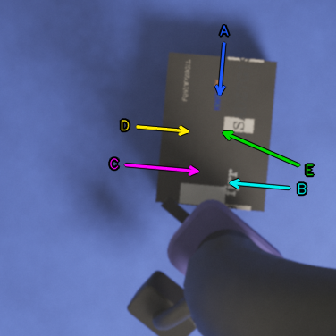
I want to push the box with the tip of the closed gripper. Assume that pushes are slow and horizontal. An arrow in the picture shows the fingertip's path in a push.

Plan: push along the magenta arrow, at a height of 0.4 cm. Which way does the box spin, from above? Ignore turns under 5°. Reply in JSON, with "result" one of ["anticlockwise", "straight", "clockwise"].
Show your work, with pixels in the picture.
The push goes from [125, 164] to [197, 171].
In the picture, it goes mostly right.
The center of mass is at [216, 132].
The push's line passes below the center of mass.
Pushing right, below the center of mass, turns it counterclockwise.
Answer: {"result": "anticlockwise"}
